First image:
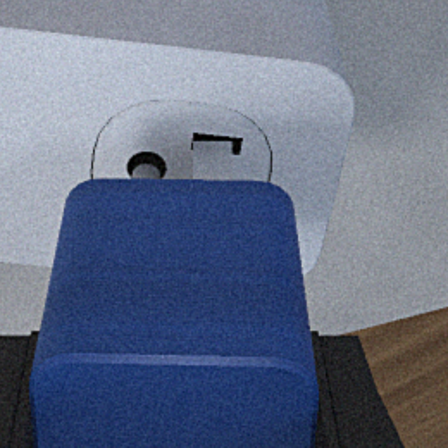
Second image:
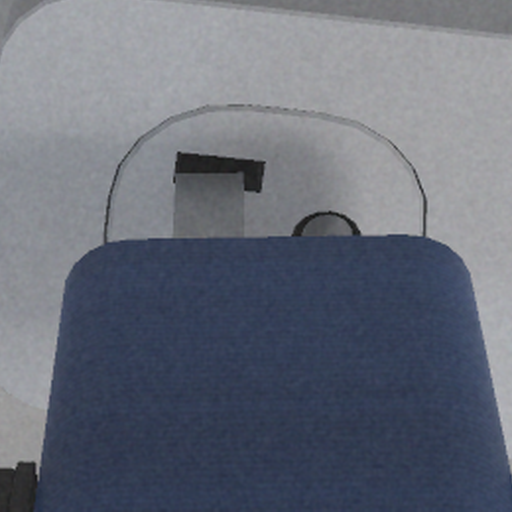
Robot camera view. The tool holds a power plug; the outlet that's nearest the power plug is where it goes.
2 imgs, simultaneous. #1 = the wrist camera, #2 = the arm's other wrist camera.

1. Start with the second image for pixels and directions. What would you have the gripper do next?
Turn the power plug 7.4 degrees clockwise, as seen from its rear end. Then push it straight in.
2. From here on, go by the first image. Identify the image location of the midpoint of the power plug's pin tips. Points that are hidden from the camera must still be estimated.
(181,174)
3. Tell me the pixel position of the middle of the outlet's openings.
(181,171)
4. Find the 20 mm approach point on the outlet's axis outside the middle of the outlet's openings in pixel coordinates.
(181,256)
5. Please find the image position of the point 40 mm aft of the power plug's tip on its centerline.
(175,368)
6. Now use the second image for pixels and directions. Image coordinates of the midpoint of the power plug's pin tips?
(264,233)
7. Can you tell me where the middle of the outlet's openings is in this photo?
(264,234)
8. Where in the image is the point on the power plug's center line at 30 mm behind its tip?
(272,470)
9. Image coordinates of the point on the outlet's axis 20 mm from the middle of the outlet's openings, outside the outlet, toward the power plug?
(264,381)
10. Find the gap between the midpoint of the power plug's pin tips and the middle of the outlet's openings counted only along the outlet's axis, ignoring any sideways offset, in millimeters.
0.3 mm
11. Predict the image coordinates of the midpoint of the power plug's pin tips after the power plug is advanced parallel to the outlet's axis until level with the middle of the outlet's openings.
(264,231)
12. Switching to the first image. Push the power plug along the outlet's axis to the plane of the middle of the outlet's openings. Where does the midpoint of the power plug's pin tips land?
(181,173)
